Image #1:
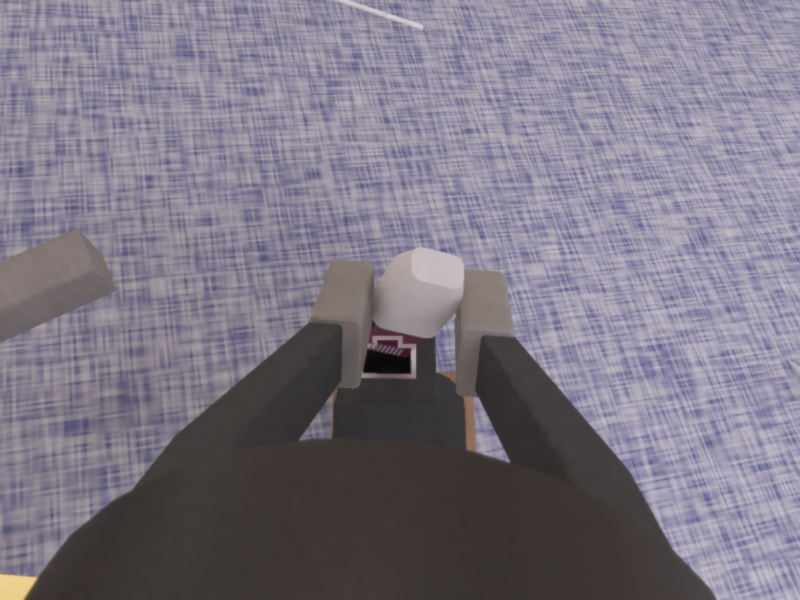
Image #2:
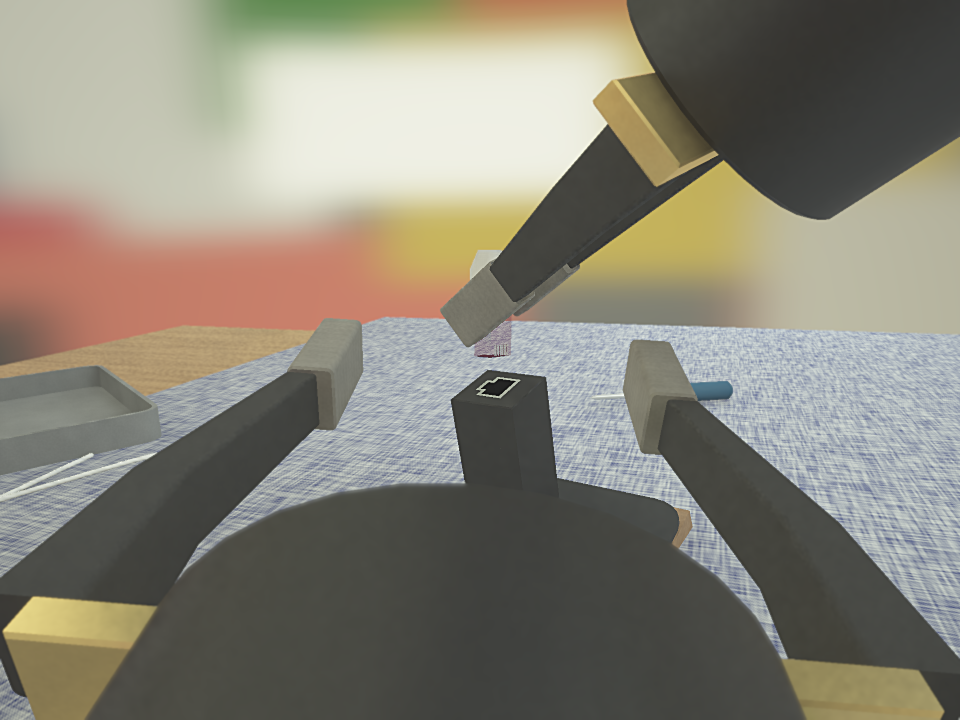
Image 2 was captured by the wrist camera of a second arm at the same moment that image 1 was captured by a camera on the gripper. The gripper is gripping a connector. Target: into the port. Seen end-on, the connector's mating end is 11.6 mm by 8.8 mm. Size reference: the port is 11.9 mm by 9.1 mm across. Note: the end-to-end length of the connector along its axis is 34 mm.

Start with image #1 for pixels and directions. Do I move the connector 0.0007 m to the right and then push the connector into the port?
No. Tilt the connector's back end 19.0 deg to the left, pivoting on its tip. Turn it 4.3 deg anticlockwise, as seen from its back end. Then make that move, and slide it straight in.
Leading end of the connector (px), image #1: (383,340)
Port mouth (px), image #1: (387,360)
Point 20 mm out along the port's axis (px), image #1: (386,326)
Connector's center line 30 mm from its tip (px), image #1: (430,278)
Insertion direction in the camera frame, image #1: [0.00, 0.46, 0.89]
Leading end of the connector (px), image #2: (492,356)
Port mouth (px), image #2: (498,387)
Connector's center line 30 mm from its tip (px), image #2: (494,264)
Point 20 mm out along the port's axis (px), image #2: (491,332)
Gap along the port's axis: 0.0118 m
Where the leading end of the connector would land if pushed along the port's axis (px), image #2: (497,388)
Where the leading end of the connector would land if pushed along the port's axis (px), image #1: (384,360)
